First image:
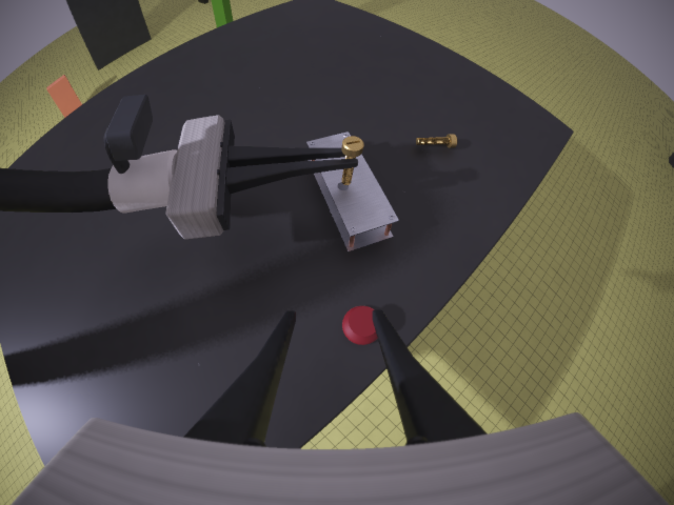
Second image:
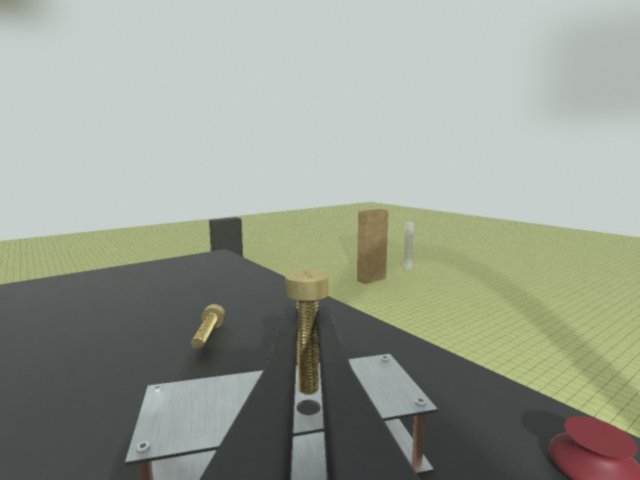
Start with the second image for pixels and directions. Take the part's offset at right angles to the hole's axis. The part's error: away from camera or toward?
Away from the camera.
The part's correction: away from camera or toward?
Toward the camera.
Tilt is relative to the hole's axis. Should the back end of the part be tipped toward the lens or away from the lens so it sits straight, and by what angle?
Toward the lens, 4°
